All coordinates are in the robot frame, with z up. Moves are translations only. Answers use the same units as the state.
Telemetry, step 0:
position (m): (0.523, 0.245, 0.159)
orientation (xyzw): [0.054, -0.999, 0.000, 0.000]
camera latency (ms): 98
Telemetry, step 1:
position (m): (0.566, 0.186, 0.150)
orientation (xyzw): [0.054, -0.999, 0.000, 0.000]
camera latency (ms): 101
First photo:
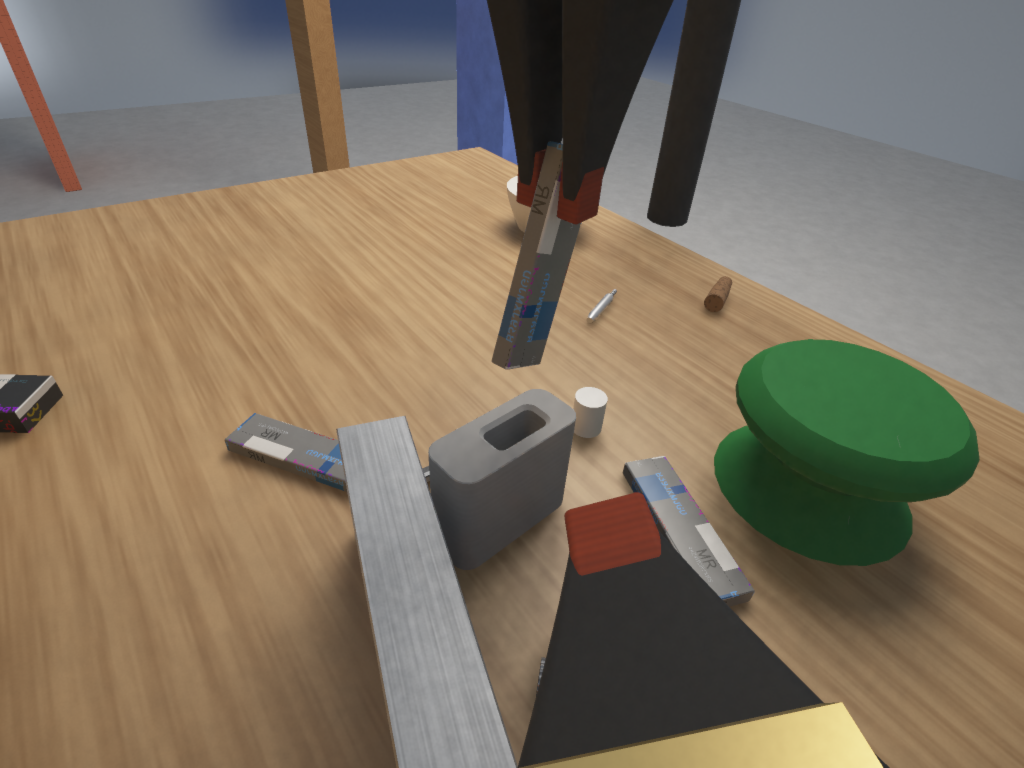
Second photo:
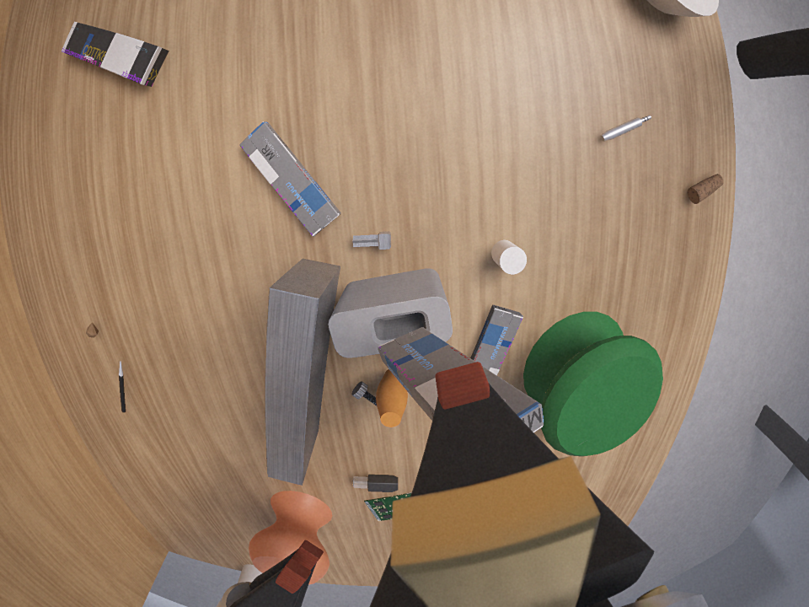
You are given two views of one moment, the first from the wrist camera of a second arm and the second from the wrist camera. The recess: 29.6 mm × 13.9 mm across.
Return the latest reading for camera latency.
101 ms

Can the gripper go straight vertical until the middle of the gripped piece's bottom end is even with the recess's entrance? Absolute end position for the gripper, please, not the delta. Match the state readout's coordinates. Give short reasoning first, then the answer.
Now at (0.566, 0.186, 0.150)
Move by (0.000, 0.000, -0.031)
x: 0.566 + 0.000 = 0.566
y: 0.186 + 0.000 = 0.186
z: 0.150 - 0.031 = 0.119
Answer: (0.566, 0.186, 0.119)

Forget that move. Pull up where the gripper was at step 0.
(0.523, 0.245, 0.159)
